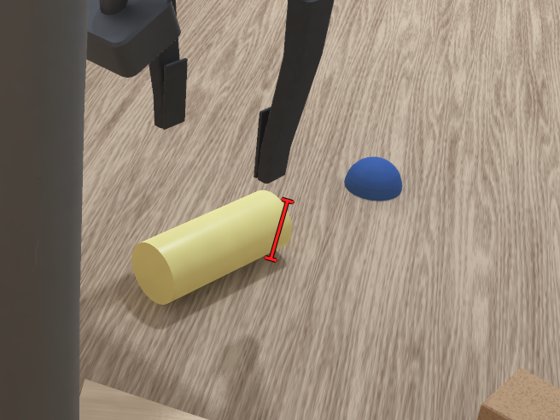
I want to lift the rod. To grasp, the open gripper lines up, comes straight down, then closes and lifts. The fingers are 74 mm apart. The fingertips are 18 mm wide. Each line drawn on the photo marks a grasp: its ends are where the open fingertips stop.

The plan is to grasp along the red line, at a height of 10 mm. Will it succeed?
No
